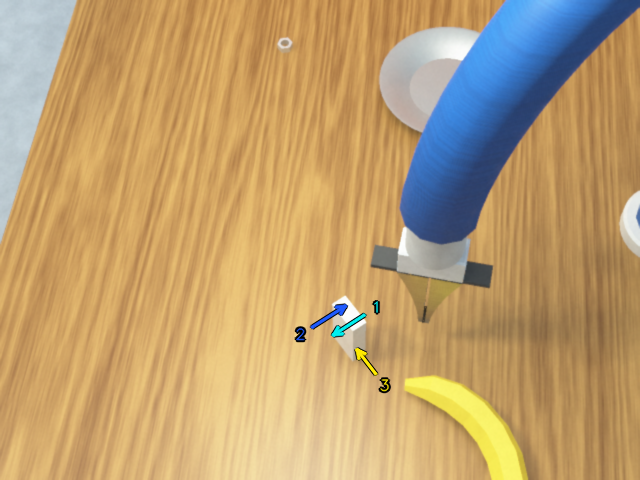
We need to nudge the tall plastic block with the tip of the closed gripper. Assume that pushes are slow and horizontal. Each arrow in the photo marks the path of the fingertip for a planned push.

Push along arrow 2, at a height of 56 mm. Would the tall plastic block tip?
Yes.
